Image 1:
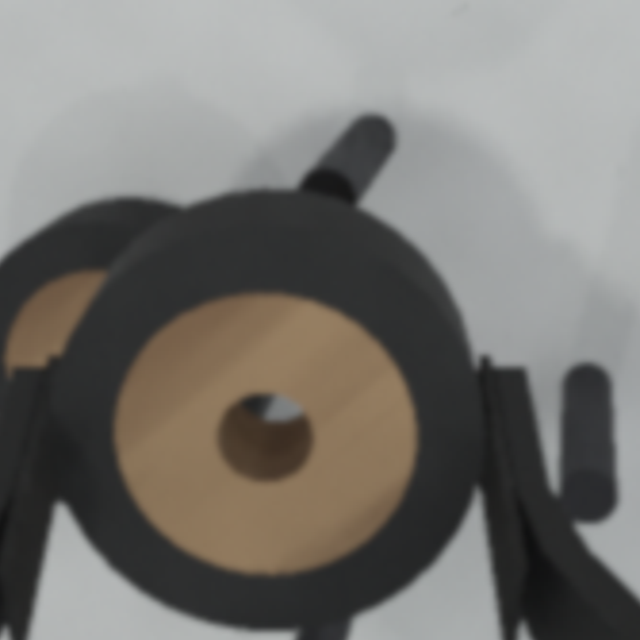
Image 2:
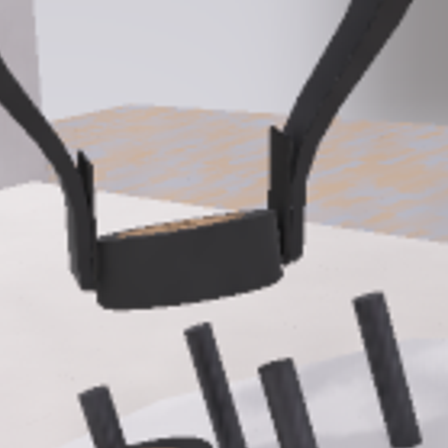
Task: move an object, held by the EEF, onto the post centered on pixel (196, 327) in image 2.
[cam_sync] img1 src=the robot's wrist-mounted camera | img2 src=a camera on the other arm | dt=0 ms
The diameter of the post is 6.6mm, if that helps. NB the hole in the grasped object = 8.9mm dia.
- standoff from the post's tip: 0.0107 m
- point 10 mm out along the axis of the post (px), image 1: [307, 222]
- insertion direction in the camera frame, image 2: [0.31, 0.93, 0.21]

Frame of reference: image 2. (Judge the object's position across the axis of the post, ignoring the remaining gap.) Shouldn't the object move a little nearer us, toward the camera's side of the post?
No
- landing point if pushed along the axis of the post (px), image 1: [295, 344]
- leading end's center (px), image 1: [275, 379]
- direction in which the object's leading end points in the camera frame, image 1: [0.04, -0.29, 0.96]

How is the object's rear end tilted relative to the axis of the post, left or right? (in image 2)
right

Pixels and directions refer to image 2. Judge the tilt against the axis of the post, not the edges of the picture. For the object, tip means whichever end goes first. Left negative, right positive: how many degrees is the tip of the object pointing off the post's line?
-8.5°
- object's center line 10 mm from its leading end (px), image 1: [268, 418]
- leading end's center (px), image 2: [189, 292]
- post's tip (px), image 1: [325, 198]
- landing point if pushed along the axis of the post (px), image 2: [203, 339]
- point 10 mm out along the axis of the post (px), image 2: [184, 286]
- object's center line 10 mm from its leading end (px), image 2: [183, 246]
